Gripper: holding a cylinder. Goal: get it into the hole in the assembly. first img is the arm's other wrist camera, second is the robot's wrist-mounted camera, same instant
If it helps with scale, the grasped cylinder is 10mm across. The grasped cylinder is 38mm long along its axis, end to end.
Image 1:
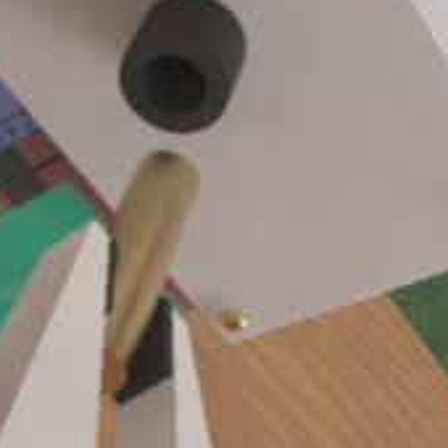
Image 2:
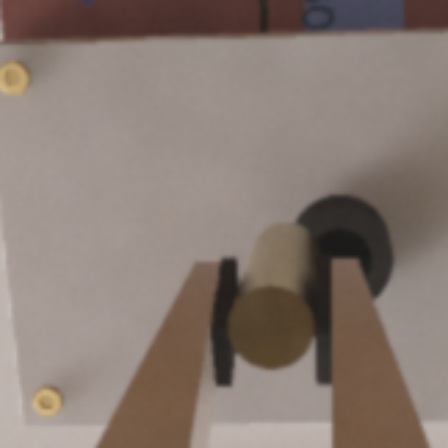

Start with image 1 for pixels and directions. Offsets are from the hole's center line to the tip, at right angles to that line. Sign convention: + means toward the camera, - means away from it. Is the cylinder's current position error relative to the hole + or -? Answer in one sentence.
The error is -.
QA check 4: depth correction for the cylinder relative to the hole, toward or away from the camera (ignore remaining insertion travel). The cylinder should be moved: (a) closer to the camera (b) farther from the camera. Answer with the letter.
a
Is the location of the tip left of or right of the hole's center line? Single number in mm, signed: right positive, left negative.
5
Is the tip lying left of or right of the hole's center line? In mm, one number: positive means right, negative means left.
5
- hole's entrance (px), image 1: (173, 85)
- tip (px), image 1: (168, 178)
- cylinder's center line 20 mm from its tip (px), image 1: (129, 268)
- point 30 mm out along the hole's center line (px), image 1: (114, 212)
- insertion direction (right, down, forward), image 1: [0.28, -0.73, 0.63]
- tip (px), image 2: (285, 255)
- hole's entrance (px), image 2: (339, 260)
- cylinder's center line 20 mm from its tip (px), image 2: (279, 288)
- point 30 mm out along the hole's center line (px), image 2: (340, 311)
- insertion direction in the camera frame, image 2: [0.04, -0.32, 0.95]
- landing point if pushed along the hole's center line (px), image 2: (289, 240)
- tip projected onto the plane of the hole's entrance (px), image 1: (186, 134)
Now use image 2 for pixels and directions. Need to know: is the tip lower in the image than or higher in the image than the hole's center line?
higher
